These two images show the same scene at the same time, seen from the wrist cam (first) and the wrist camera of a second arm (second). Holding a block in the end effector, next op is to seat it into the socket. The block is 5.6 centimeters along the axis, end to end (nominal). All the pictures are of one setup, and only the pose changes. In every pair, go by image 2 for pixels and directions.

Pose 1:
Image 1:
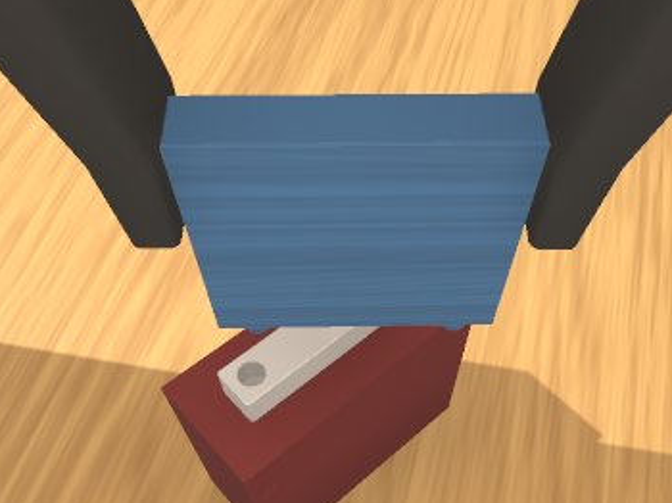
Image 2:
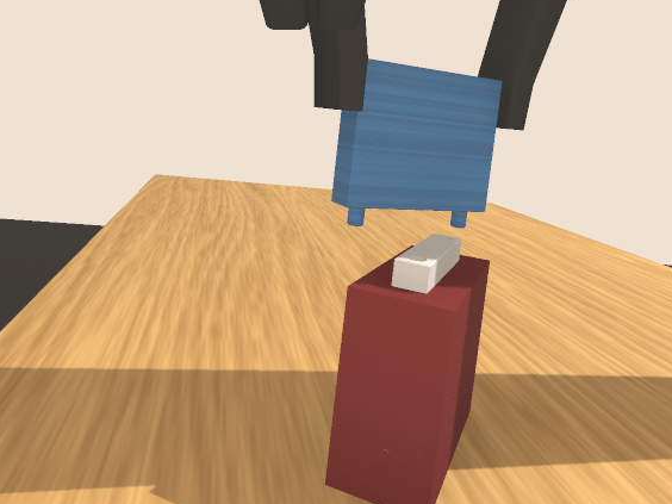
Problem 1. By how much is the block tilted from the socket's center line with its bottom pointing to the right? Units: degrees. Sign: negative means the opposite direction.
0

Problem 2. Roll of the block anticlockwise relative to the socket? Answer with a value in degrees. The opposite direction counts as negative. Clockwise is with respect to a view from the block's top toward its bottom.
-41

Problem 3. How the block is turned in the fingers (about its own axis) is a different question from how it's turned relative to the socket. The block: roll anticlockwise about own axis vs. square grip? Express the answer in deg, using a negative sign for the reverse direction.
+1

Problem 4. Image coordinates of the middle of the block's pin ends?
[408, 226]

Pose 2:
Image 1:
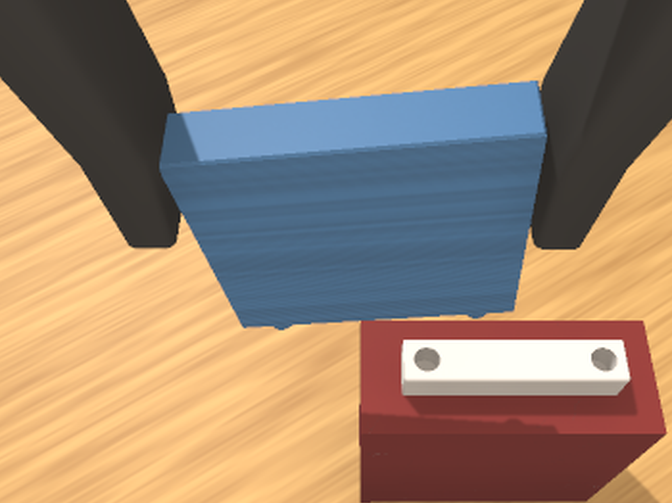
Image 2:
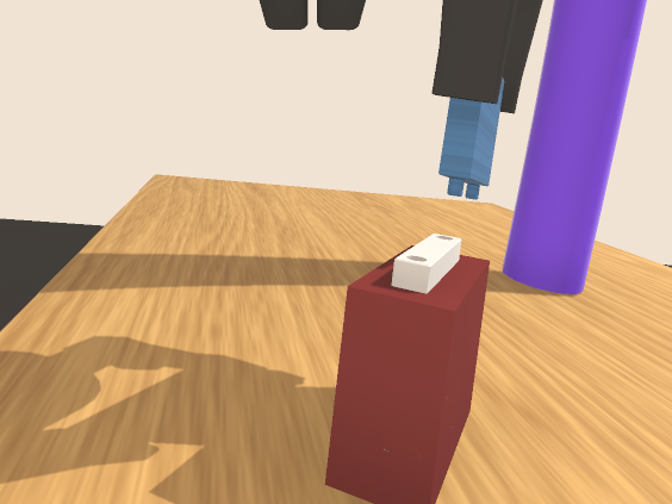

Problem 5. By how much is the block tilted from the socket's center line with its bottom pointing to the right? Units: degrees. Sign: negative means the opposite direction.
-1

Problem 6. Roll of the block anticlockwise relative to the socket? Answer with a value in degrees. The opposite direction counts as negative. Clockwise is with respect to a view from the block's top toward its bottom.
0

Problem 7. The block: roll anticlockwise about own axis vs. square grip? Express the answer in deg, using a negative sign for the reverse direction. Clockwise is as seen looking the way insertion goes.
0

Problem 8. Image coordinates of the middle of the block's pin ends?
[463, 197]
